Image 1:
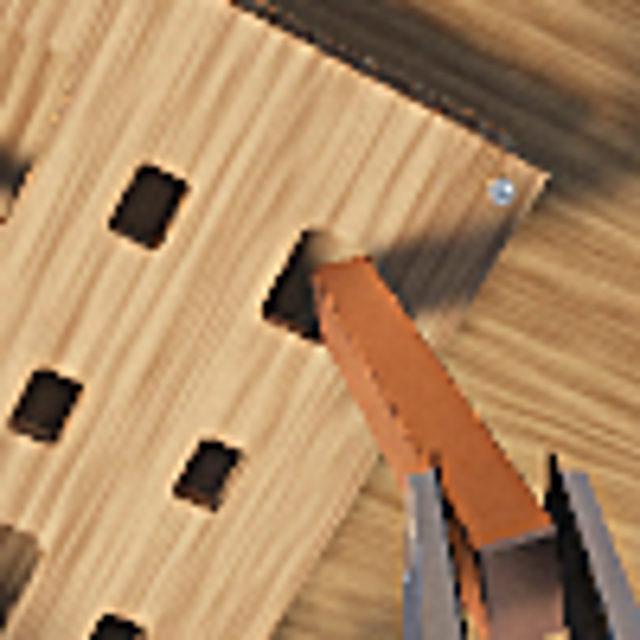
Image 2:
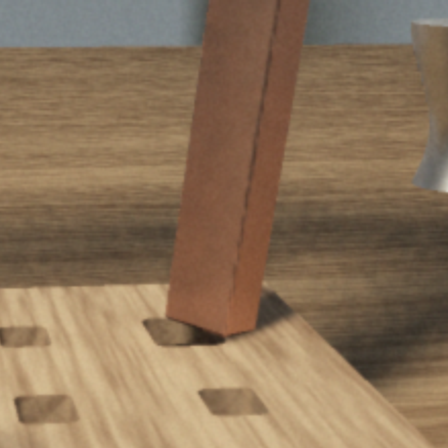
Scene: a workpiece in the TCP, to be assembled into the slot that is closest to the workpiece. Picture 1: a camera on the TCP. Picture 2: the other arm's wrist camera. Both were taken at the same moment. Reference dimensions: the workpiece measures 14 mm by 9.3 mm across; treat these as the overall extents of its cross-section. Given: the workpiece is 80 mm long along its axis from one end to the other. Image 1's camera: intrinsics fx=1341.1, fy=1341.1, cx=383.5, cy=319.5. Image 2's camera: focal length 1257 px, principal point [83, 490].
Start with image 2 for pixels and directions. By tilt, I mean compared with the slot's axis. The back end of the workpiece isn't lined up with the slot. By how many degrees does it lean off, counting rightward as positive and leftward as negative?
+6°
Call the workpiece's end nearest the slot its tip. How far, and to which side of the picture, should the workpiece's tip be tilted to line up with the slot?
6° to the right
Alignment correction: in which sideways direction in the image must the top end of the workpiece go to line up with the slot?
Left
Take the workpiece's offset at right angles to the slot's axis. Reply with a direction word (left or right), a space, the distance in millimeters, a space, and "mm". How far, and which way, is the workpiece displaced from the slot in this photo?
right 4.6 mm
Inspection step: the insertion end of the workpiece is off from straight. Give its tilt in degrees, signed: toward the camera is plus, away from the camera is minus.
3°
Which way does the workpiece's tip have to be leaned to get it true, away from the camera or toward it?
Away
